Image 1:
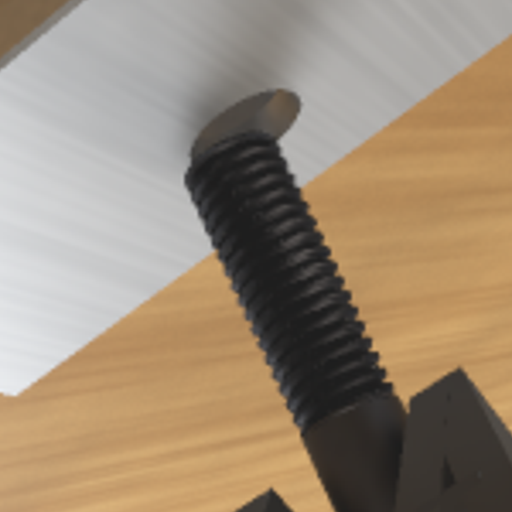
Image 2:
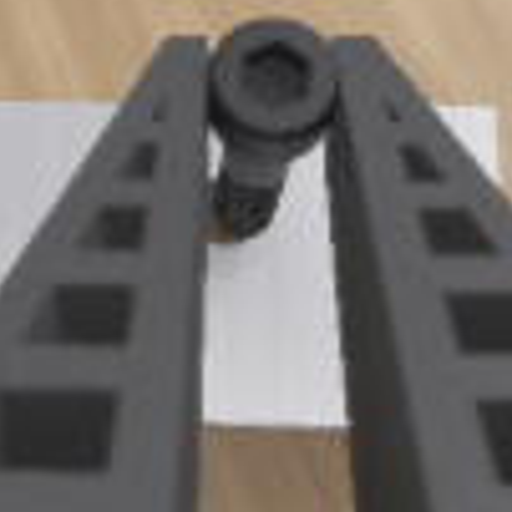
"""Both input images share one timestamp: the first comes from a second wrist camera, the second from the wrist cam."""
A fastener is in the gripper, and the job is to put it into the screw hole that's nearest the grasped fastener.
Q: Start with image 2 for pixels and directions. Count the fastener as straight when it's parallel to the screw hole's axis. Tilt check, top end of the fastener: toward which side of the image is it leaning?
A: Right
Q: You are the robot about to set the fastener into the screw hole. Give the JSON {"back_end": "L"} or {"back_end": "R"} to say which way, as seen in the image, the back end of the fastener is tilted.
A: {"back_end": "R"}
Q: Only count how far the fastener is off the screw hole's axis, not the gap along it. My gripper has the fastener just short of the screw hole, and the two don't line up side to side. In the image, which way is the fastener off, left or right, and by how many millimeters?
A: Right, 2 mm
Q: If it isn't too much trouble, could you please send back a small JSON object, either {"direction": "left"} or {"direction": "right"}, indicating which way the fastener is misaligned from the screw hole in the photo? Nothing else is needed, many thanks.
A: {"direction": "right"}
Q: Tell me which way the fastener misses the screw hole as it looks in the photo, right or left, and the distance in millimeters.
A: Right, 2 millimeters
